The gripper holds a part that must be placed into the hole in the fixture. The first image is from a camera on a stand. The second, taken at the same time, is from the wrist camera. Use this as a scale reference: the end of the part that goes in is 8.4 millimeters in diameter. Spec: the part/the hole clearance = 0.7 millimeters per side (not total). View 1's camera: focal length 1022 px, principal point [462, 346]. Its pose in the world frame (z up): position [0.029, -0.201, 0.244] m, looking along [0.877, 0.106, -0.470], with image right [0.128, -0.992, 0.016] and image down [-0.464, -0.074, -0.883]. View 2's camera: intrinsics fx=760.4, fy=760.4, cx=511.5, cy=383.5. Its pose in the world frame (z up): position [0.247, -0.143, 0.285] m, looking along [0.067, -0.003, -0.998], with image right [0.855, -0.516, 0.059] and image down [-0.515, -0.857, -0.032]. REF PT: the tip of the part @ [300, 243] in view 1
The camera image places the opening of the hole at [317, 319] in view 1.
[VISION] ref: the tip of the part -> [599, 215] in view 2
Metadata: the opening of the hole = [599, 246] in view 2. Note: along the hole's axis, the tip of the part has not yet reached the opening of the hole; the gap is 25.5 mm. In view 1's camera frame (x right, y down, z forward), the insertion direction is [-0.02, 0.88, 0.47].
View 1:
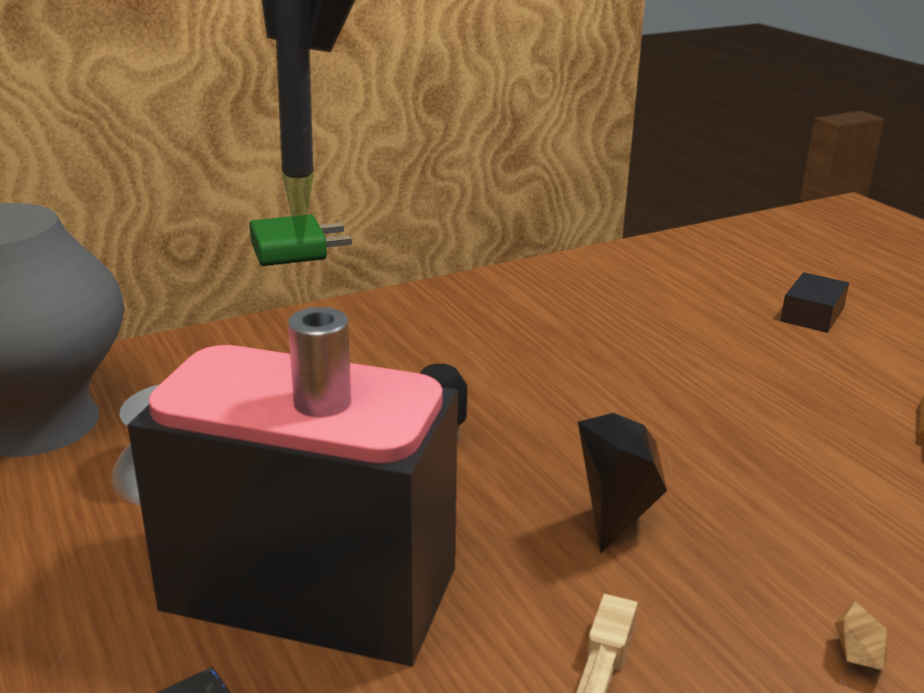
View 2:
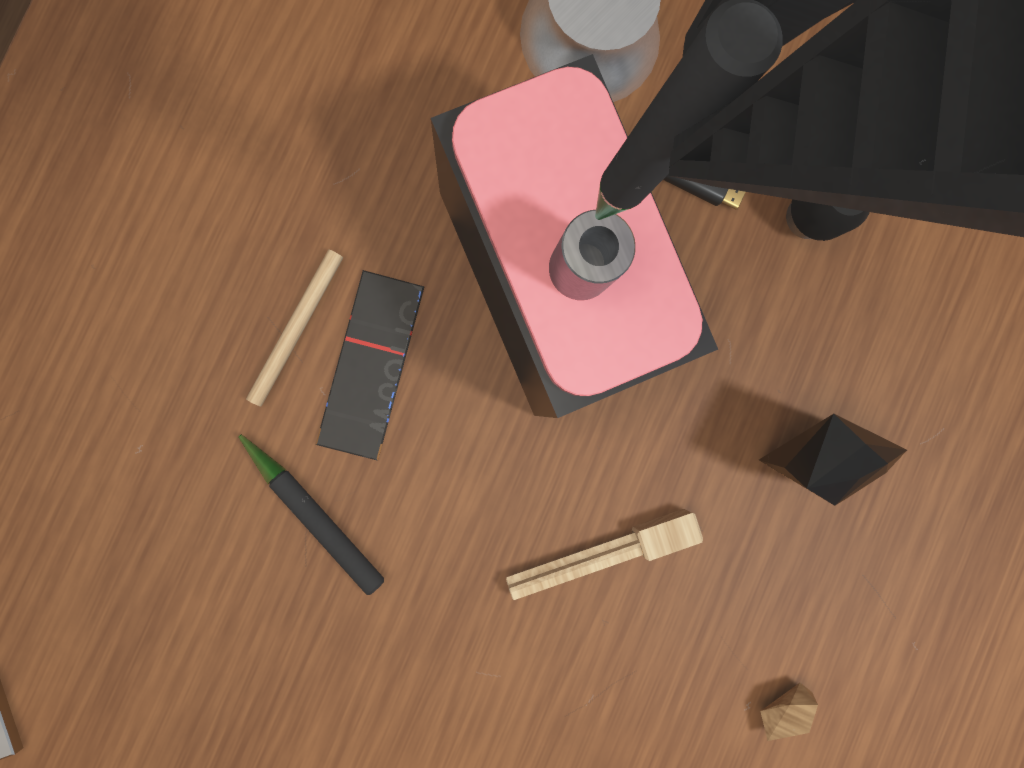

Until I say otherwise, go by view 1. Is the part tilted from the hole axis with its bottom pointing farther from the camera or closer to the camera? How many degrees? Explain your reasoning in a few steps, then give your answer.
If it were straight, the part would be seen about 68° from end-on
It's seen about 70° from end-on
Its back end leans 70 - 68 = 2° farther from the camera, so its bottom points closer to the camera
=> Closer, 2°

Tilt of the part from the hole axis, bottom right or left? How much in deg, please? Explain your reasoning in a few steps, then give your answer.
Bottom at [300, 243]
50 mm back along its center line: [293, 63]
If it were straight, that would be at [289, 64]
The difference has a component of 4.4 px right
At about 3.88 px/mm, that's 4.4 / 3.88 = 1.1 mm
Its back end leans asin(1.1 / 50) = 1° that way, so its bottom points left
=> Left, 1°

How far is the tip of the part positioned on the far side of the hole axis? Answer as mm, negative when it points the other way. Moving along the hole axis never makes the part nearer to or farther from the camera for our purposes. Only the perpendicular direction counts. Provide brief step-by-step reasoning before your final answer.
View 1: bottom at [300, 243], hole at [317, 319]
View 2: bottom at [599, 215], hole at [599, 246]
Let g be the gap along the axis, d the offset away from view 1's camera, and s the offset to the right in view 1
s ≈ -3.7 mm
In view 1 it looks 21.7 mm out along the axis: 0.9 g + 0.44 d = 21.7
In view 2 it looks 4.6 mm out along the axis: 0.27 g + 0.96 d - 0.06 s = 4.6
Solving: g = 25.4 mm, d = -2.6 mm
=> -2.6
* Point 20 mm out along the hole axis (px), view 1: [314, 257]
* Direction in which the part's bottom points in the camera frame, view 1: [-0.03, 0.90, 0.44]
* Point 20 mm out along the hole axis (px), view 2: [615, 225]
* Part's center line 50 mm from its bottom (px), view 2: [675, 122]
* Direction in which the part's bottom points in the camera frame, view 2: [-0.10, 0.04, 0.99]
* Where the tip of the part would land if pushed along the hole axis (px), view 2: [580, 243]
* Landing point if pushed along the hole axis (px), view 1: [305, 323]
